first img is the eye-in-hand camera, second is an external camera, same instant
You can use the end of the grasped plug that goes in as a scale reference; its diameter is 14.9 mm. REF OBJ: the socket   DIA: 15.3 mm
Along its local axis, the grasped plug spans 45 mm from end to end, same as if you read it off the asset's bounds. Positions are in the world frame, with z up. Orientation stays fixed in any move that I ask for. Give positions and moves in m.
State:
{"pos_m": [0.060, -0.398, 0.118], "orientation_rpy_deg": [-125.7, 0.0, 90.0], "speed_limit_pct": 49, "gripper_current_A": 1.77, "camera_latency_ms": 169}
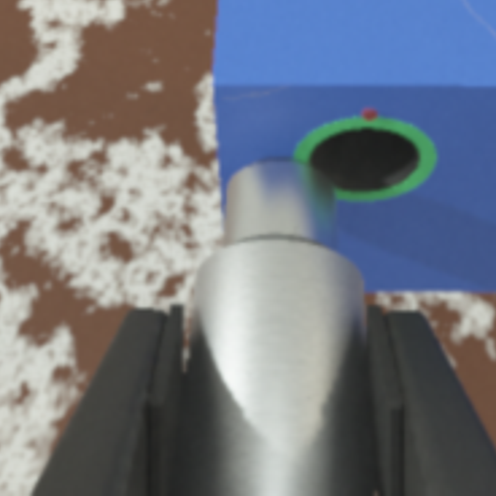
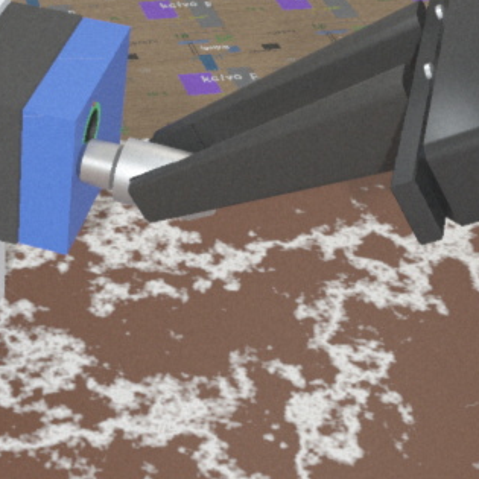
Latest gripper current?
1.77 A
